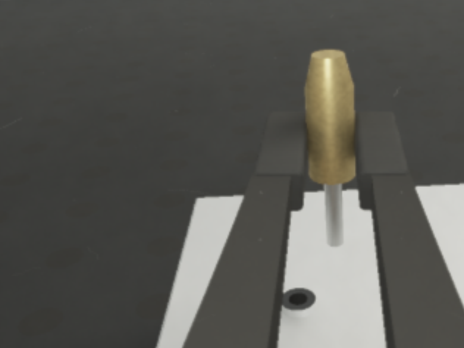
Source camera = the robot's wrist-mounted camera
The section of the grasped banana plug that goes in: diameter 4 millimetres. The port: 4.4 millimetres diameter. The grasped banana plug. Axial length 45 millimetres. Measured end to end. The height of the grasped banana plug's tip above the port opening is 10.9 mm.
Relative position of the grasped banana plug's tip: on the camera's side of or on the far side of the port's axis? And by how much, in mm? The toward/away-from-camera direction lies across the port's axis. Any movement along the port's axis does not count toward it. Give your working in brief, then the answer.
Leading end at [335, 244], port at [298, 299]
Gap along the axis ≈ 10.9 mm
Pushed straight in, it lands at [336, 283]
Its miss has a component of 14.2 px away from the camera
Scale that way ≈ 2.7 px/mm
Offset = 14.2 / 2.7 = 5.3 mm
Final answer: 5.3 mm to the far side
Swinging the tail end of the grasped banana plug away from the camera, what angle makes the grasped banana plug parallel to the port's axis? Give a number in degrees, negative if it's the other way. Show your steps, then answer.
Leading end at [335, 244]
30 mm back along its center line: [330, 123]
If it were straight, that would be at [332, 123]
The difference has a component of 0.5 px away from the camera
At about 1.82 px/mm, that's 0.5 / 1.82 = 0.3 mm
Its tail end leans asin(0.3 / 30) = 1° that way, so its leading end points towards the camera
Final answer: -1
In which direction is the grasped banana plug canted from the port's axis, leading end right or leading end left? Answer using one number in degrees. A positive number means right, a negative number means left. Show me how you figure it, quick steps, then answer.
Leading end at [335, 244]
30 mm back along its center line: [330, 123]
If it were straight, that would be at [332, 123]
The difference has a component of 2.1 px left
At about 4.75 px/mm, that's 2.1 / 4.75 = 0.4 mm
Its tail end leans asin(0.4 / 30) = 1° that way, so its leading end points right
Final answer: +1
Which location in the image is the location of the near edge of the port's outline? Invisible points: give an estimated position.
[298, 305]
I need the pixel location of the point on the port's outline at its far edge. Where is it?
[298, 293]
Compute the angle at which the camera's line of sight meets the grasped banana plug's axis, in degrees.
57
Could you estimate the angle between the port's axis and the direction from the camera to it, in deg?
52
